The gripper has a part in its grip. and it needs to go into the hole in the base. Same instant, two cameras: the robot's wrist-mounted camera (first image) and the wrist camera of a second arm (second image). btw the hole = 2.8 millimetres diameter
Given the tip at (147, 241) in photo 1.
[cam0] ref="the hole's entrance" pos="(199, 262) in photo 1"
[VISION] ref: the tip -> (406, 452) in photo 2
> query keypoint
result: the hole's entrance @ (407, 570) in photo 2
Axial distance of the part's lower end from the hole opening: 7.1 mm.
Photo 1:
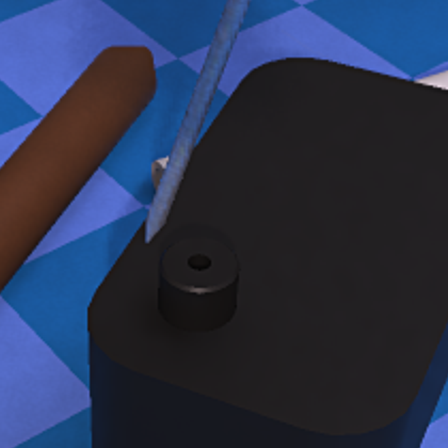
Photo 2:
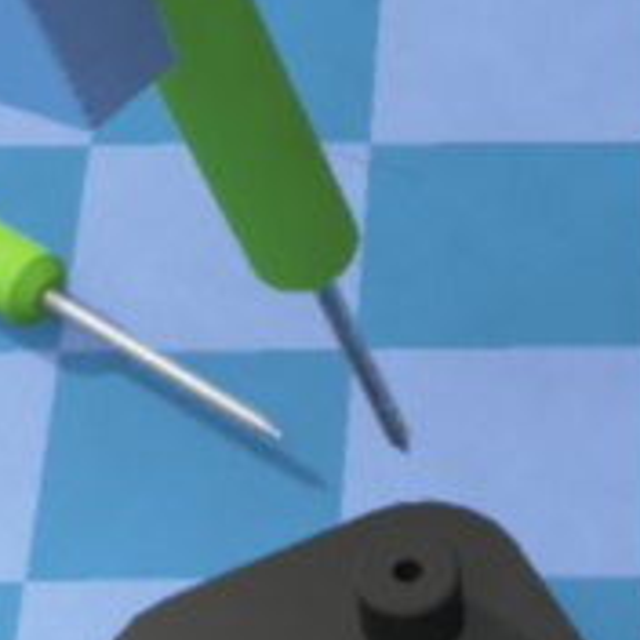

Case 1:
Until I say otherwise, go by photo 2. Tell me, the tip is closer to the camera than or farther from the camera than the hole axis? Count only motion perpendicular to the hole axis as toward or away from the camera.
farther
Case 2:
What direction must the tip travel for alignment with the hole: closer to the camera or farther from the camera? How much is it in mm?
closer, 7.5 mm
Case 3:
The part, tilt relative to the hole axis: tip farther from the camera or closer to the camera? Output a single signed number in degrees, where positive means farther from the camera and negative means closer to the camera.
12
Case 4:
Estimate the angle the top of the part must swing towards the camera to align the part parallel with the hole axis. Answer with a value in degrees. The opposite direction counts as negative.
-12
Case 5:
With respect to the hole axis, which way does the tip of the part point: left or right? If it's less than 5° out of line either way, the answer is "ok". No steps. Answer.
right
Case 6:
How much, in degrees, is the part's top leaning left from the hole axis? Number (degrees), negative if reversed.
10
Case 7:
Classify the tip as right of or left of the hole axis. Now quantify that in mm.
right, 1.2 mm
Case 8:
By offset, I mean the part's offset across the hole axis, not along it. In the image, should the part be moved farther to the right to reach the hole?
No
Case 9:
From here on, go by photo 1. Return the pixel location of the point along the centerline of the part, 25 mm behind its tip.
(219, 50)
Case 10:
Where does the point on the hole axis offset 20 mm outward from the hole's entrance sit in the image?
(208, 122)
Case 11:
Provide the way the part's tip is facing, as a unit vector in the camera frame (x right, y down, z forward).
[-0.25, 0.65, 0.72]
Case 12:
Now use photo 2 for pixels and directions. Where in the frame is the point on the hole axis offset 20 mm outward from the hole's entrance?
(388, 420)
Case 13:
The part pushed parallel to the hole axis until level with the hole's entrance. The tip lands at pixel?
(412, 504)
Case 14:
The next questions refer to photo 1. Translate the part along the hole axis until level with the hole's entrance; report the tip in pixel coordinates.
(146, 288)
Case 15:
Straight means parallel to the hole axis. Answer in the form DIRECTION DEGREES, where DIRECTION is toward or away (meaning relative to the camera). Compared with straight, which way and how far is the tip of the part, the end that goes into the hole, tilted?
toward 2
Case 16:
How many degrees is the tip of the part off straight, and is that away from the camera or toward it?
2°, toward the camera
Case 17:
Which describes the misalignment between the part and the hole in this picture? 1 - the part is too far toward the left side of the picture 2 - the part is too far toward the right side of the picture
1
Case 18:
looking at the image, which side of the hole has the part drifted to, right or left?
left
